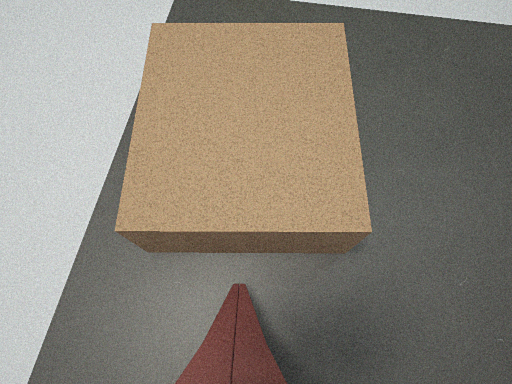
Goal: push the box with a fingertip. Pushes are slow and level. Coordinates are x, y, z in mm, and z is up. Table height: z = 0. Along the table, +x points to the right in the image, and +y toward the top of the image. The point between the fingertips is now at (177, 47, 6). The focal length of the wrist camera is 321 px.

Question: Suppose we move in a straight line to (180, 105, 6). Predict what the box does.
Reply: It slides along with almost no turn.
